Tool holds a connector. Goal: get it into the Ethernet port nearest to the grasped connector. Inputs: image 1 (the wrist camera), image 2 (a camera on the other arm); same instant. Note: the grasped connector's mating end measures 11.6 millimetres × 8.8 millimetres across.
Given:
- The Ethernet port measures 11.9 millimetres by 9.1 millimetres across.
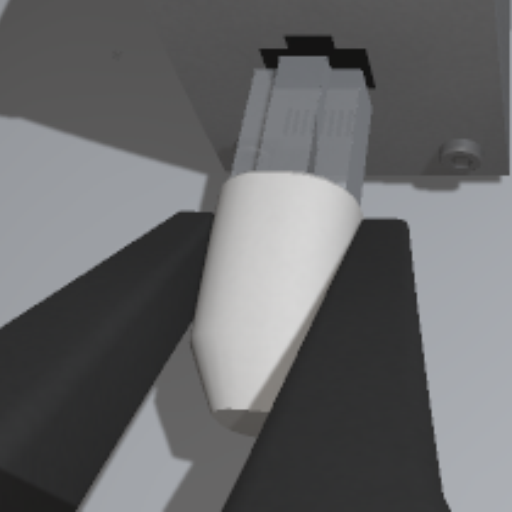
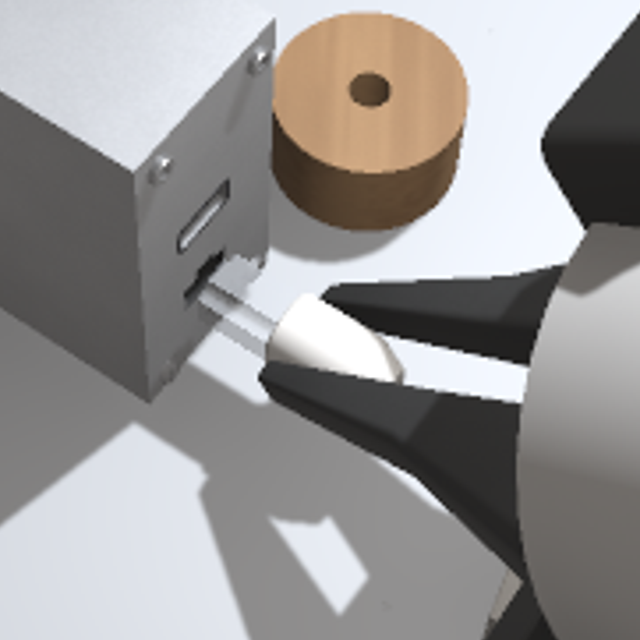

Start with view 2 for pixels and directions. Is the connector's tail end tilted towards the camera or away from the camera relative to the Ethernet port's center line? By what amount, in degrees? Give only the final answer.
0°
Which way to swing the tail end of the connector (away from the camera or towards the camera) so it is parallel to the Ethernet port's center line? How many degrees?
0°
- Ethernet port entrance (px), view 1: [317, 69]
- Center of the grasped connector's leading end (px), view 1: [314, 87]
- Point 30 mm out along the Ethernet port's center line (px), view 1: [275, 325]
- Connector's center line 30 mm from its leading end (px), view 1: [273, 350]
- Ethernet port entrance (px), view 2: [205, 278]
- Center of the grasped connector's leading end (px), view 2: [216, 285]
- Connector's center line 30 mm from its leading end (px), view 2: [356, 372]
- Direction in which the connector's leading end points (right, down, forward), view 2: [-0.84, -0.47, 0.26]
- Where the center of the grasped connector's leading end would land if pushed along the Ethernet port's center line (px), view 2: [204, 278]
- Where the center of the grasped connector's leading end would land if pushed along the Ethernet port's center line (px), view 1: [317, 69]
